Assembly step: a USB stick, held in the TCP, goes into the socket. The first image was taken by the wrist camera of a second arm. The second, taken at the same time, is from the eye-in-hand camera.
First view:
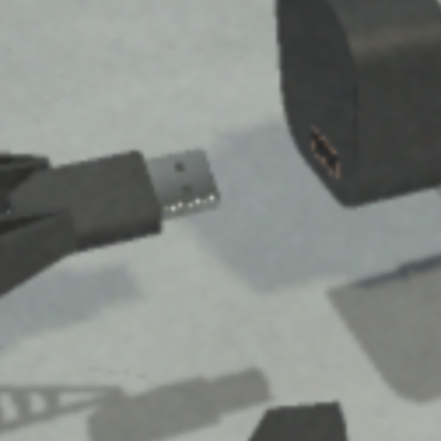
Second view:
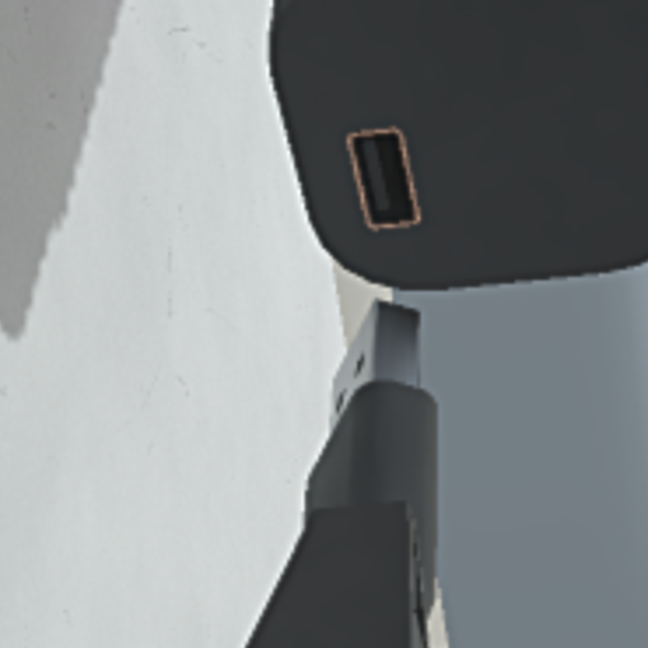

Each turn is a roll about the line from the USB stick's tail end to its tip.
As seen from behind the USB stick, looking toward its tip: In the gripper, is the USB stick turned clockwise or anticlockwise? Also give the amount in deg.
30° clockwise
